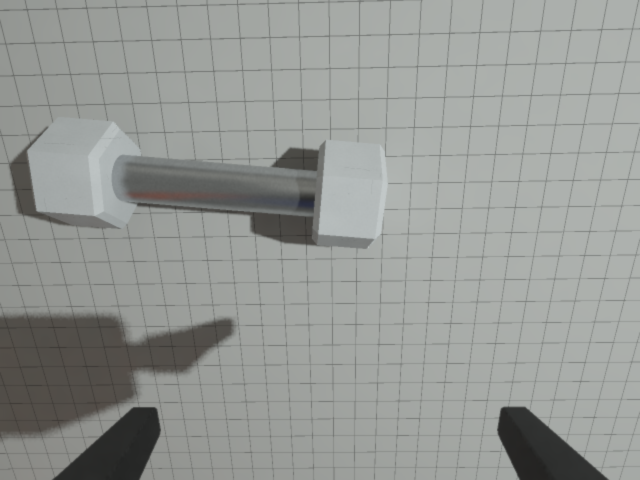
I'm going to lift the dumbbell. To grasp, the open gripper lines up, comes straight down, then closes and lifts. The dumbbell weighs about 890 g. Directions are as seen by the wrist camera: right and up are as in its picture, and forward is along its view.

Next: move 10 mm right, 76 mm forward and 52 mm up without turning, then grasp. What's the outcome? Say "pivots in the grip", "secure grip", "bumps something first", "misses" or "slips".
slips
